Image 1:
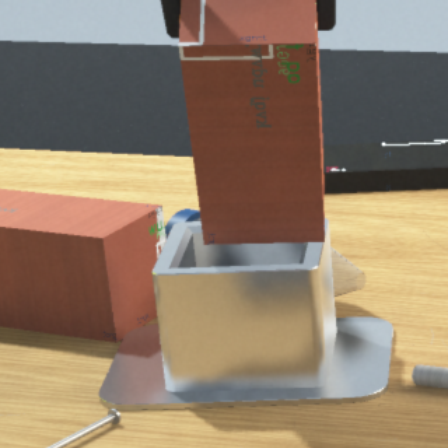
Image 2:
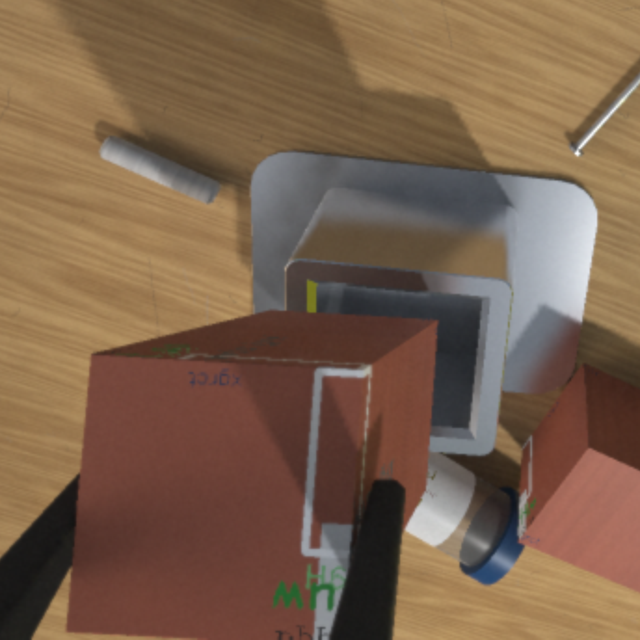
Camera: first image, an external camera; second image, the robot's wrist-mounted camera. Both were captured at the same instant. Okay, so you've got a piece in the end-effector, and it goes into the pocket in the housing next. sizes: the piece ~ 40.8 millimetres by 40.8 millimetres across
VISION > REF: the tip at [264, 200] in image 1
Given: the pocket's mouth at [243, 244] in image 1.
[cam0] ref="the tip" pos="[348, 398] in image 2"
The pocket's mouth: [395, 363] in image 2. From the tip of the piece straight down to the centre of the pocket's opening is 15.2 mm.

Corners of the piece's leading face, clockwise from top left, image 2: [271, 309], [438, 319], [426, 488], [257, 478]
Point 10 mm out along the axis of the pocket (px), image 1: [240, 216]
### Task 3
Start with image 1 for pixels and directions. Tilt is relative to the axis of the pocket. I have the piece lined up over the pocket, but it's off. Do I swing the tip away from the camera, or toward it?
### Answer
Toward the camera.
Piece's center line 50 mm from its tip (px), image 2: [286, 446]
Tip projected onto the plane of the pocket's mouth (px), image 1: [268, 243]
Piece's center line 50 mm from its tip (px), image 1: [255, 87]
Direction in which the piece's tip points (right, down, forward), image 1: [-0.02, 0.56, 0.83]
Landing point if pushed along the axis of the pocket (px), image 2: [360, 361]
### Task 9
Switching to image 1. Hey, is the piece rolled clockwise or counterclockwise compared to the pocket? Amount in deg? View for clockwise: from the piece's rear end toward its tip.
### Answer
Counterclockwise, 3°
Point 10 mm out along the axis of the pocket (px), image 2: [388, 387]
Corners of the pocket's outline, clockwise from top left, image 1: [191, 227], [307, 223], [297, 262], [175, 266]
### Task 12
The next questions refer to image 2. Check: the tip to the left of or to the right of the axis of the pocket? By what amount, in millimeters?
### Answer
Left, 8.6 mm
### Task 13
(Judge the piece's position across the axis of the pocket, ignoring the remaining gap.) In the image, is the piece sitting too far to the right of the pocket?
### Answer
No
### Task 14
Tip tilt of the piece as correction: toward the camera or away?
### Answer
As correction, the tip should be tilted 26° toward the camera.
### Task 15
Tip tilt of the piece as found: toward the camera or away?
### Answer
As found, the tip is tilted 26° away from the camera.
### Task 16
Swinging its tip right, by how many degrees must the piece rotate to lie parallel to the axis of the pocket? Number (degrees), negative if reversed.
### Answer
-9
